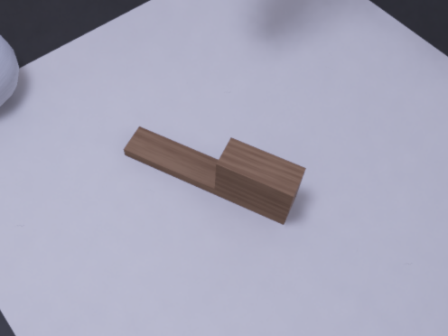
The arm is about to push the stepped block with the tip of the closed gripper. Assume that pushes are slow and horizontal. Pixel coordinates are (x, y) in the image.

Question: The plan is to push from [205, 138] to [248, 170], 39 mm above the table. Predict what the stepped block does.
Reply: It slides along with almost no turn.
